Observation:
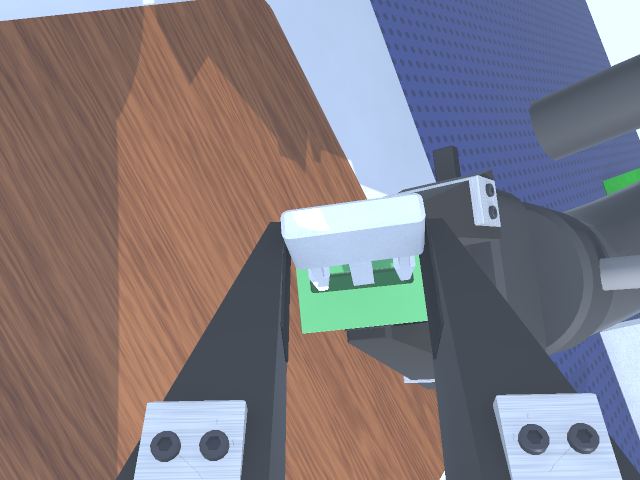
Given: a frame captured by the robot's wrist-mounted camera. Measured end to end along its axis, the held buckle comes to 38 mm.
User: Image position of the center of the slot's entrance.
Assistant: (361, 279)

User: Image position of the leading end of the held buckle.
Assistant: (363, 277)

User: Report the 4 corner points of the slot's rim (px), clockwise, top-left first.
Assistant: (309, 275), (412, 264), (414, 282), (311, 293)

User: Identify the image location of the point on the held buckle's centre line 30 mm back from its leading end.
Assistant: (354, 229)

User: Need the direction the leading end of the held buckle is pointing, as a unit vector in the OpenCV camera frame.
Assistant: [0.13, 0.43, 0.90]

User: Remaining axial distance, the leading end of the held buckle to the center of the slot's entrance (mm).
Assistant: Can't tell exactly when looking along the axis: about 0 to 11 mm. A side view would help.

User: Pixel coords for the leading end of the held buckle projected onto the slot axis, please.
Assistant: (362, 278)

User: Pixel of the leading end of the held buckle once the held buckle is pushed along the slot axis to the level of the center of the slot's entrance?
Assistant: (362, 278)

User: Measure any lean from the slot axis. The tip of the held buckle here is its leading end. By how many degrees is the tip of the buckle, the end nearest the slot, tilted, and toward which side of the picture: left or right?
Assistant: 6.5° to the right

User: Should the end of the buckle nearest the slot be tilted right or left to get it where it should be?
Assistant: left

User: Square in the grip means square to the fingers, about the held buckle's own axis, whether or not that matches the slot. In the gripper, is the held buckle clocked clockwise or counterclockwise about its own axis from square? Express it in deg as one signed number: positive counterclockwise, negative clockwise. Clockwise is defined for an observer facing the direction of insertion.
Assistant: 4.0

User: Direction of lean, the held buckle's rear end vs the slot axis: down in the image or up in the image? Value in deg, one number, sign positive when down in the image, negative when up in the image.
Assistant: -17.9

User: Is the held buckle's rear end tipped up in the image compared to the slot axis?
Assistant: yes
